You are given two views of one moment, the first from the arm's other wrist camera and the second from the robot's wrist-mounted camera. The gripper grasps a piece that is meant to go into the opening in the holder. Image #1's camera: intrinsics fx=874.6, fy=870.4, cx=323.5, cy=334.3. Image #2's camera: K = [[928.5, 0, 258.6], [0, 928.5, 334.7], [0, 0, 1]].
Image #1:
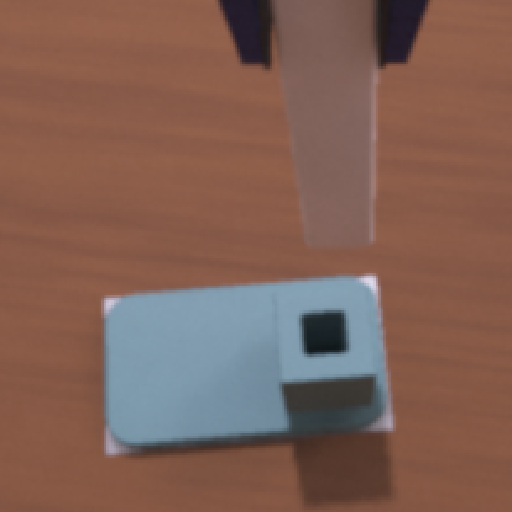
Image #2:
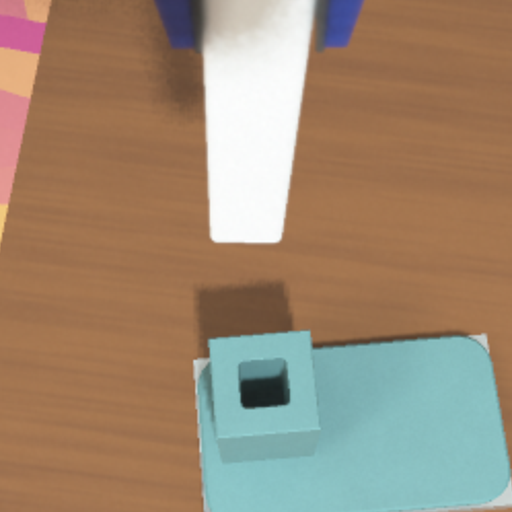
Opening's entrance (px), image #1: (324, 333)
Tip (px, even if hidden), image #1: (339, 218)
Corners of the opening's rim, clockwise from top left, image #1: (299, 313), (345, 309), (349, 352), (303, 356)
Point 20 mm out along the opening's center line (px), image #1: (324, 307)
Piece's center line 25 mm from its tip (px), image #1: (334, 143)
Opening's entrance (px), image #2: (264, 382)
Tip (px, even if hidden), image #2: (246, 210)
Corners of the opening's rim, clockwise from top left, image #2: (237, 361), (286, 357), (291, 404), (241, 408)
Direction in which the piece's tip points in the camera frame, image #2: [-0.03, 0.31, 0.95]
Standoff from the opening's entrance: 83.8 mm
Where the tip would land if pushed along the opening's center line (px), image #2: (252, 357)
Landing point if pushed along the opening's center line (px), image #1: (335, 355)
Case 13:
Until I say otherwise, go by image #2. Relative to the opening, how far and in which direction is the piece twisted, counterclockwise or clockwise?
It's twisted 5° clockwise.
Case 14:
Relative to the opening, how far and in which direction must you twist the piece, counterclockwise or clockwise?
Twist it 5° counterclockwise.
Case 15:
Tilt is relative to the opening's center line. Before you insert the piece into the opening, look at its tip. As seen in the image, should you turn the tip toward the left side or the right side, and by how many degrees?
The right side, 2 degrees
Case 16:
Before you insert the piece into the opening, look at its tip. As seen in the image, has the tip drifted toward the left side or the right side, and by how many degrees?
The left side, 2 degrees
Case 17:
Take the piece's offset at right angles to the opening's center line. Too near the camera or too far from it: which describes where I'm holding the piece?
Too far from it.
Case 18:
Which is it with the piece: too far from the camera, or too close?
Too far from the camera, 6.5 mm.
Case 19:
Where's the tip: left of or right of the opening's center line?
Left
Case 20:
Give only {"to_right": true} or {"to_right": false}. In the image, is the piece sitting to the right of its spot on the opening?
{"to_right": false}
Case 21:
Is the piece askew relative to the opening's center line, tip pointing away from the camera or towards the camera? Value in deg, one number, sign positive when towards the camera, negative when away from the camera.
0
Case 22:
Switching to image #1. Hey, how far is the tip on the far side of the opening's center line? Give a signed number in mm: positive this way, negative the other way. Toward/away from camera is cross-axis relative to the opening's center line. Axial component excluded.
-6.4
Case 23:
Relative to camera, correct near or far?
Far
